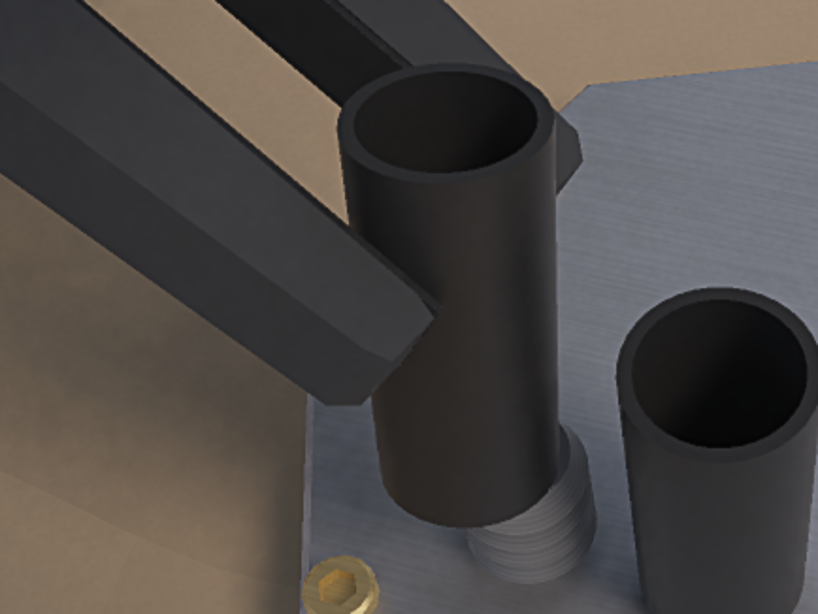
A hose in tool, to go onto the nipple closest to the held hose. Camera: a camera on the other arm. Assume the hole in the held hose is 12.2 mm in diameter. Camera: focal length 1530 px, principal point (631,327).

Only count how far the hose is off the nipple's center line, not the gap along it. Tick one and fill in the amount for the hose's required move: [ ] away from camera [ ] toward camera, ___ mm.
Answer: Away from camera, 1.2 mm
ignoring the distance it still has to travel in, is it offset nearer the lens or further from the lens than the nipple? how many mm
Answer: nearer the lens, 1.2 mm
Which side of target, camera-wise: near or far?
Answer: Near.
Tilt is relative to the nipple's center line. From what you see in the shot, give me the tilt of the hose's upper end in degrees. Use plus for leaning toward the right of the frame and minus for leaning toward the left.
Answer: 8.0°
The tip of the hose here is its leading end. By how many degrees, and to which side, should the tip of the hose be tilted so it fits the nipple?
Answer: 8.0° to the right
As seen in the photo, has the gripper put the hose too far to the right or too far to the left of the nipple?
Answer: It has put it too far to the left.
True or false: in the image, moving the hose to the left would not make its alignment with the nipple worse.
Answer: False
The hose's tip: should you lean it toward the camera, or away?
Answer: away
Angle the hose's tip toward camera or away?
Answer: away
